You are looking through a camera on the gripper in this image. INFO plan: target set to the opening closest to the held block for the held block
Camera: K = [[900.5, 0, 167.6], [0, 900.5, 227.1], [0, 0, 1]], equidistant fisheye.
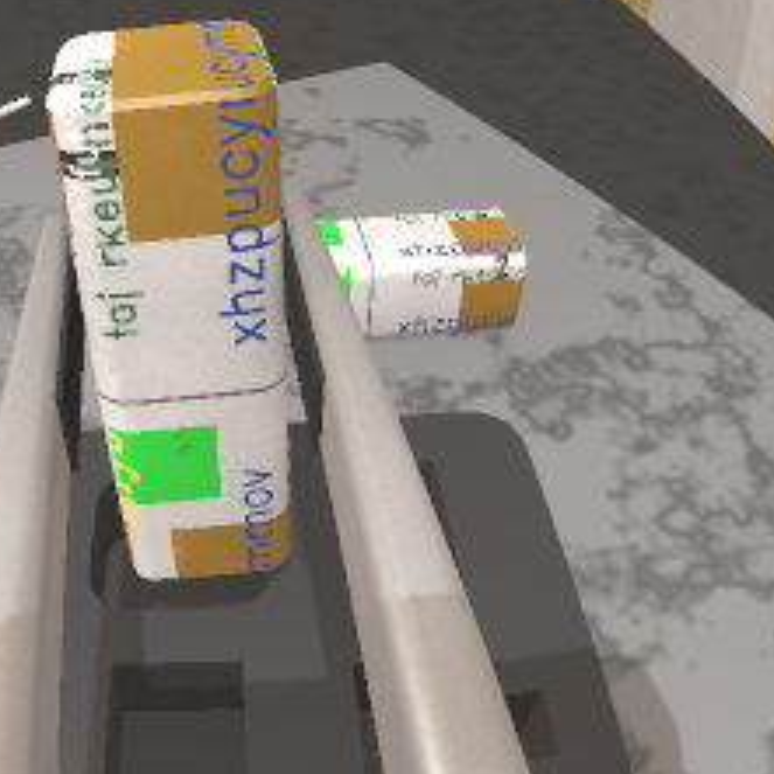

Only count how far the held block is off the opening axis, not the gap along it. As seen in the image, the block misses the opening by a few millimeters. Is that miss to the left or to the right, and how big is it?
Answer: To the right, 5.4 mm
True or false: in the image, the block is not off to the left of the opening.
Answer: True
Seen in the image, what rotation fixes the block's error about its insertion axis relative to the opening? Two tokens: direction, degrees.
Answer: clockwise 3
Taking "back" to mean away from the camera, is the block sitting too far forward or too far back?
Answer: too far forward
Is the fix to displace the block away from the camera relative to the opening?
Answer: Yes
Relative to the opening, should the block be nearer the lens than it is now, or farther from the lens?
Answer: Farther
